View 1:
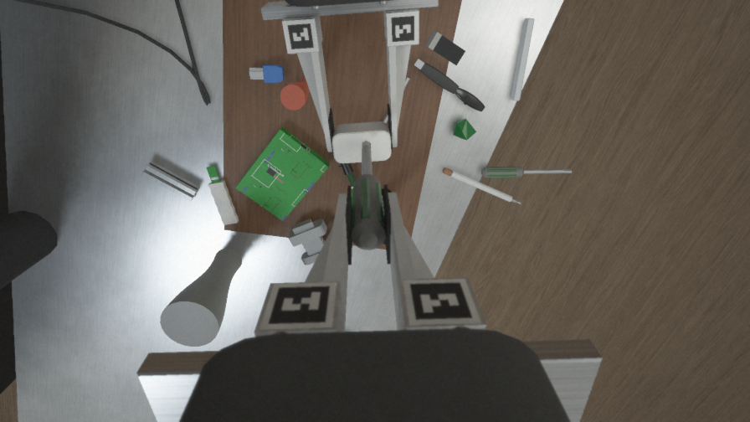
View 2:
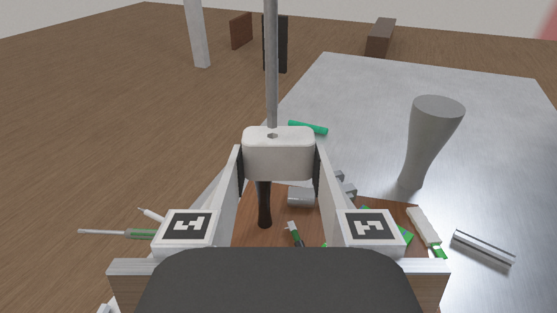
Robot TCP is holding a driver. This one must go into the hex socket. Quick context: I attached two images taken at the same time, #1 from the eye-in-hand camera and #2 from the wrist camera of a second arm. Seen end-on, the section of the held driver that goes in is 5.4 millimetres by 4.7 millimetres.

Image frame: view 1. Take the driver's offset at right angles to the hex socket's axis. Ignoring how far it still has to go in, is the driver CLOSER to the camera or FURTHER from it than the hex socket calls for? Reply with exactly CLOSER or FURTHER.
CLOSER
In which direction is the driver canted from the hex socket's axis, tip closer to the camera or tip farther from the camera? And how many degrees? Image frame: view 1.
0.0 deg
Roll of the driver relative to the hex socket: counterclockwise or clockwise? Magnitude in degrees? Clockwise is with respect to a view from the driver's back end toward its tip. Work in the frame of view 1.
Hard to tell from this view: somewhere between 10.0 deg clockwise and 18.0 deg counterclockwise. I'd look again from closer, or from another side.
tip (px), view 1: (366, 144)
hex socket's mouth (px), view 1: (366, 145)
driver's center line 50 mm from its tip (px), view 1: (366, 176)
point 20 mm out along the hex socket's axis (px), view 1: (366, 156)
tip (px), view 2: (272, 126)
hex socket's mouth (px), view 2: (272, 135)
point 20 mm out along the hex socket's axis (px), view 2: (271, 98)
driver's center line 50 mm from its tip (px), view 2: (270, 10)
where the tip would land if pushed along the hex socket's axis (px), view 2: (272, 139)
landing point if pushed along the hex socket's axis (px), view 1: (366, 141)
